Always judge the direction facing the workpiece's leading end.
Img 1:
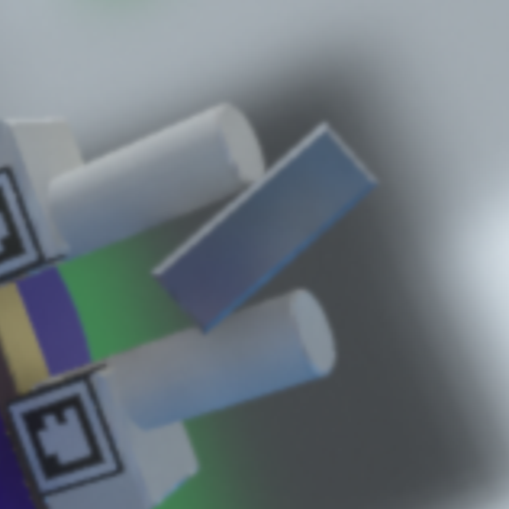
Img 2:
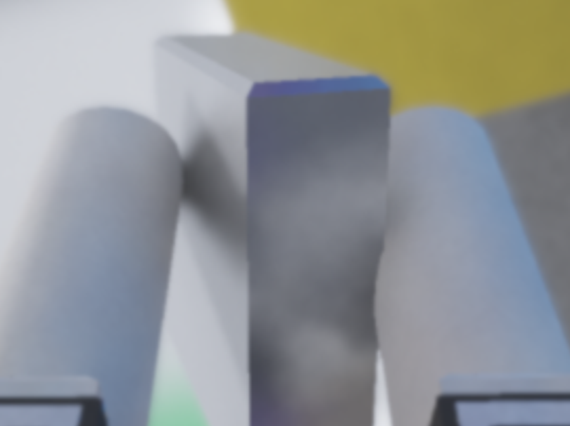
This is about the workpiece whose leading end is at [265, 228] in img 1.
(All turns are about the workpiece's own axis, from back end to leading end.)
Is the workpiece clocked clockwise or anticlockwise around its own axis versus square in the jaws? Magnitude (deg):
anticlockwise, 20°
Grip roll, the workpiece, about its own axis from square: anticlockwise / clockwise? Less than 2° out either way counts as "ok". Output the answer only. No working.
anticlockwise
